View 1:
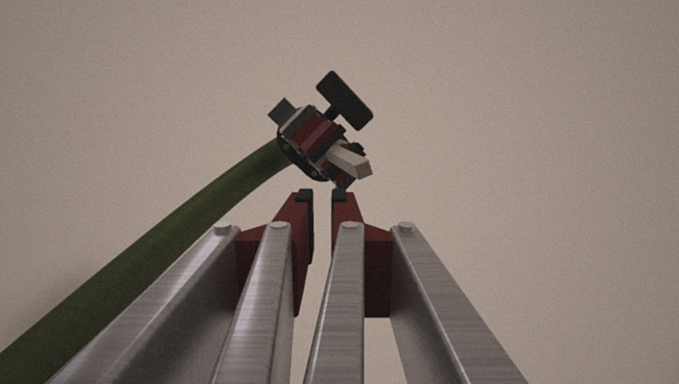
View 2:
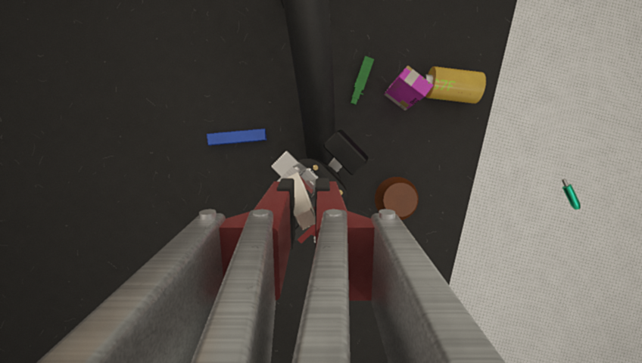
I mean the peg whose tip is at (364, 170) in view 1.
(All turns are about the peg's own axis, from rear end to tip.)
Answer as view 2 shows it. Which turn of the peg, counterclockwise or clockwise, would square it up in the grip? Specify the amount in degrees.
clockwise, 25°

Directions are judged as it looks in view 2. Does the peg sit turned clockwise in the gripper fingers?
no

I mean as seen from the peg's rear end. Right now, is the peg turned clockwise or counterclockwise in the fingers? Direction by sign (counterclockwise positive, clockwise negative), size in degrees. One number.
+25
